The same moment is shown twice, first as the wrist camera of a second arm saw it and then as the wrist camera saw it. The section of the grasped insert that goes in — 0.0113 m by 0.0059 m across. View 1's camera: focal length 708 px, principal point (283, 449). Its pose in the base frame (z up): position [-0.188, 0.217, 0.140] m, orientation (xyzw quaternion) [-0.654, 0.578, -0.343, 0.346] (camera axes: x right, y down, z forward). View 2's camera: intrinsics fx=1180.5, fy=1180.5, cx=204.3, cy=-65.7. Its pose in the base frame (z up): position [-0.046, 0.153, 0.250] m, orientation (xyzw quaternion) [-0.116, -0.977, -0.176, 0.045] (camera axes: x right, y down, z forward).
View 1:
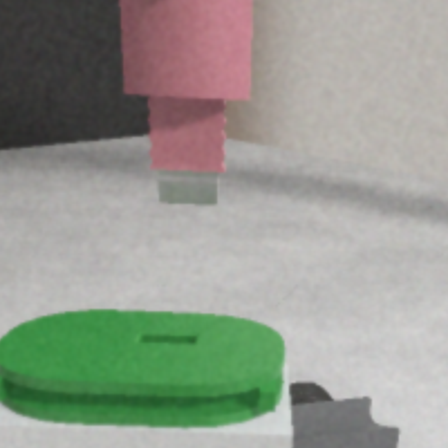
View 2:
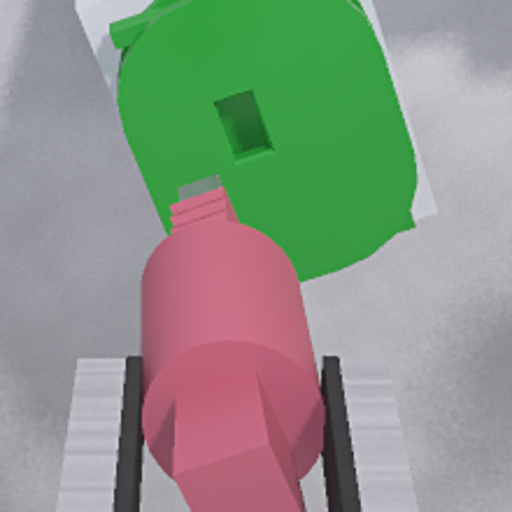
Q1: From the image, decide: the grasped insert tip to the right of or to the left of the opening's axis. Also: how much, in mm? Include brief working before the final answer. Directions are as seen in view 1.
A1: Tip at (189, 201), opening at (167, 337)
Gap along the axis ≈ 26.2 mm
Pushed straight in, it lands at (190, 329)
Its miss has a component of 23.3 px to the right
Scale that way ≈ 4.78 px/mm
Offset = 23.3 / 4.78 = 4.9 mm
Answer: 4.9 mm right

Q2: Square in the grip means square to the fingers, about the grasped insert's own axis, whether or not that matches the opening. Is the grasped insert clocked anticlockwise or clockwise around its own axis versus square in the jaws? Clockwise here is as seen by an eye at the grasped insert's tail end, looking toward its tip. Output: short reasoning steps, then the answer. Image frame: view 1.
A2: Across its tip, its midline runs from (161, 200) to (216, 203)
Square in the fingers, that would run from (164, 199) to (214, 204)
So it's rolled about 20° anticlockwise
Answer: anticlockwise

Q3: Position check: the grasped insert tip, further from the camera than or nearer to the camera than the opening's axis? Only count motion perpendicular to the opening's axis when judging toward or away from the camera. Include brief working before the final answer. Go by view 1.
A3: View 1: tip at (189, 201), opening at (167, 337)
View 2: tip at (211, 210), opening at (243, 127)
Let g be the gap along the axis, d the offset away from view 1's camera, and s the offset to the right in view 1
s ≈ 4.9 mm
In view 1 it looks 26.5 mm out along the axis: 0.95 g + 0.32 d - 0.01 s = 26.5
In view 2 it looks -6.3 mm across the axis (right is positive): -0.96 d - 0.28 s = -6.3
Solving: g = 26.2 mm, d = 5.1 mm
Answer: further
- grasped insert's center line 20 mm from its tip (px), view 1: (187, 88)
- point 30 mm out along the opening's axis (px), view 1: (163, 184)
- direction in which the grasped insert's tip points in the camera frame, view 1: [-0.05, 0.89, 0.46]
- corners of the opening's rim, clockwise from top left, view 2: (214, 104), (250, 92), (271, 151), (236, 162)
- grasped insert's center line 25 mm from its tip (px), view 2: (224, 329)
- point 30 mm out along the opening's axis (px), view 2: (261, 238)
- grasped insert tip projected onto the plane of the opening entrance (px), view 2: (201, 117)

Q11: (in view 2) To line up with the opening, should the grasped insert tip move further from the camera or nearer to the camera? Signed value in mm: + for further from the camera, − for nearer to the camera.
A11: 3.1

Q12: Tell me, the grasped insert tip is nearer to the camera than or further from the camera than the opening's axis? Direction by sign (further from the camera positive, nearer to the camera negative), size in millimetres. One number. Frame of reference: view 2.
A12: -3.1
